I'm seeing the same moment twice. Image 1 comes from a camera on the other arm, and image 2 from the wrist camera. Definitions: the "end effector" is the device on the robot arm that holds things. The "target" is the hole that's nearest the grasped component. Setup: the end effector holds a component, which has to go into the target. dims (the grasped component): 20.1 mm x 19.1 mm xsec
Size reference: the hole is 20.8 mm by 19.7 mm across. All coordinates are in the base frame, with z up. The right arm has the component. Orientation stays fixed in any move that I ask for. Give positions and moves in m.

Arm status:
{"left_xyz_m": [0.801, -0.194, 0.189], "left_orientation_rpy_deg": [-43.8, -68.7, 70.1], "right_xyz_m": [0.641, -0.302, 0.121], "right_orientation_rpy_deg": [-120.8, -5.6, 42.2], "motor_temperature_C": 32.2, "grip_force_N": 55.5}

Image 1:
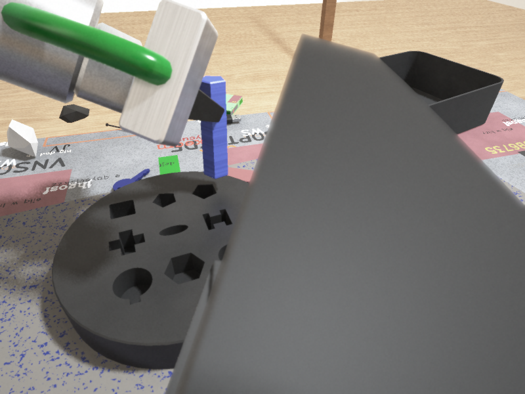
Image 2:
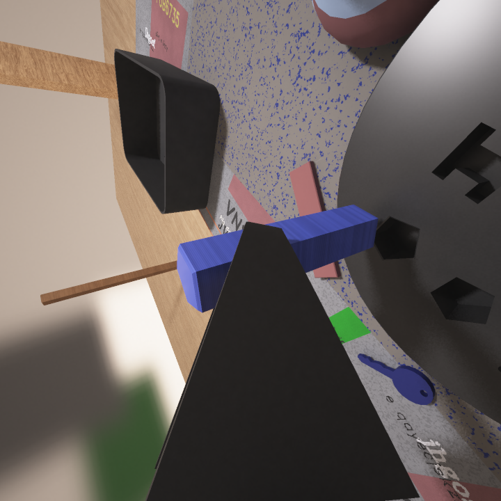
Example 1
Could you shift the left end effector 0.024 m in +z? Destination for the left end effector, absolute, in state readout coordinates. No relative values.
[0.801, -0.194, 0.213]
